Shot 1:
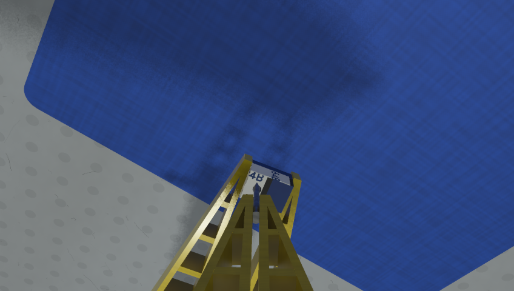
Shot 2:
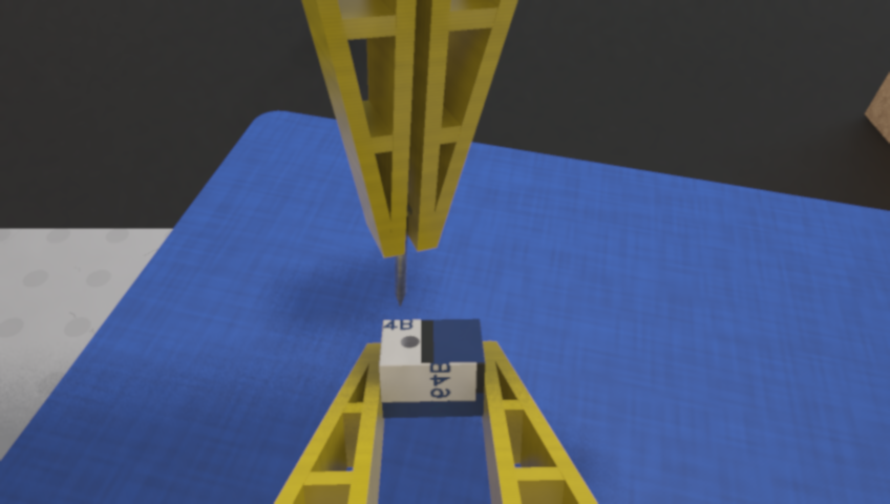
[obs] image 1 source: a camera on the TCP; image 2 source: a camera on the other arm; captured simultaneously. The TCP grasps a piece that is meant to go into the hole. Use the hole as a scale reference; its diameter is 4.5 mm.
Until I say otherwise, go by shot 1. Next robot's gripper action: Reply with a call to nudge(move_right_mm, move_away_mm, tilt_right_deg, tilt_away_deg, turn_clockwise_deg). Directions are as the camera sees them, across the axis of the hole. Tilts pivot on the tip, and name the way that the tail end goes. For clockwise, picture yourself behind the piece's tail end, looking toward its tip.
nudge(0.2, 6.2, -1, -7, 0)
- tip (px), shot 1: (256, 182)
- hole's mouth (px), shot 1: (256, 189)
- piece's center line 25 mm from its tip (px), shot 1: (256, 213)
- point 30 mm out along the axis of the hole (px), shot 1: (255, 218)
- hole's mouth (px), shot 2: (409, 341)
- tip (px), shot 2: (400, 306)
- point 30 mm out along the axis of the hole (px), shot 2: (405, 226)
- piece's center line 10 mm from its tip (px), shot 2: (400, 272)
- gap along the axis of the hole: 6.0 mm
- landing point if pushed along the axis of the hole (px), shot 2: (401, 326)
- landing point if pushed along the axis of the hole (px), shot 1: (257, 178)
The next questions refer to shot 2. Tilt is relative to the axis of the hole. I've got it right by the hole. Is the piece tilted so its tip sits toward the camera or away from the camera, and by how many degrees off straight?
Tip away from the camera, 7.0°
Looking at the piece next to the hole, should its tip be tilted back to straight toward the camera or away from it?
Its tip should be tilted back toward the camera.
